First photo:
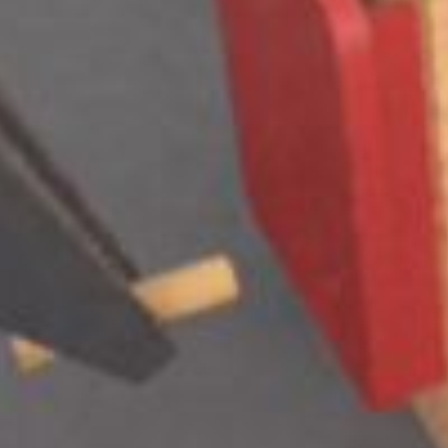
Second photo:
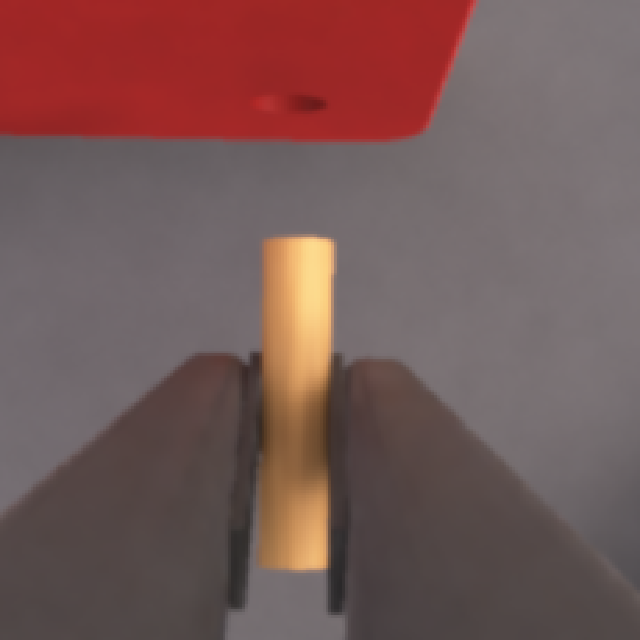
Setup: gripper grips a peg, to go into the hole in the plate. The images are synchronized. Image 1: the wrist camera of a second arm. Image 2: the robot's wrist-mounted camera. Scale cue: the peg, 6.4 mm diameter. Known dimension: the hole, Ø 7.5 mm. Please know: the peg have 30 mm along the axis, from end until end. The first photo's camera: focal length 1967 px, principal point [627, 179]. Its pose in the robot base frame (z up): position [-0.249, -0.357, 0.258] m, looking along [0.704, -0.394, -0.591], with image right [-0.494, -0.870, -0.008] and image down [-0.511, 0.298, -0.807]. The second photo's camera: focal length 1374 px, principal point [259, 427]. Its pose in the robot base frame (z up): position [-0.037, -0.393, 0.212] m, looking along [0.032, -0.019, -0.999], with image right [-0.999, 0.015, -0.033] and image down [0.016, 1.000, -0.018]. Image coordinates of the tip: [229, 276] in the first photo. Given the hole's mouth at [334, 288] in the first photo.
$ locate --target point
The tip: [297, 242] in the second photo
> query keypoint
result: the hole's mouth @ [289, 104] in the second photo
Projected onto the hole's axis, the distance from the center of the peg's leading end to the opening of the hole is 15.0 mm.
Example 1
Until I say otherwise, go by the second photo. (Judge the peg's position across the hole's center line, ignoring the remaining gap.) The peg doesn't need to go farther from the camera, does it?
Yes, it does.

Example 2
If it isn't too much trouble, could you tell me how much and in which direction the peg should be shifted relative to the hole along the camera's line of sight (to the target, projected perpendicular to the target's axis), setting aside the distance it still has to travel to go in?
9 mm away from the camera

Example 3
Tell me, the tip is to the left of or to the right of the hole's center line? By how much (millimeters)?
1 mm right

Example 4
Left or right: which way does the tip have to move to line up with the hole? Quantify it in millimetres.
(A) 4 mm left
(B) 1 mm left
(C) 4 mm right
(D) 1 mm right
B
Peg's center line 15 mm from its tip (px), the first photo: [124, 310]
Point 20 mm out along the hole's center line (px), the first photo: [200, 329]
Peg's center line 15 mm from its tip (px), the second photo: [294, 405]
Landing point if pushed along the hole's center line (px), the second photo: [302, 80]
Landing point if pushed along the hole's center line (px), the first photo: [331, 245]
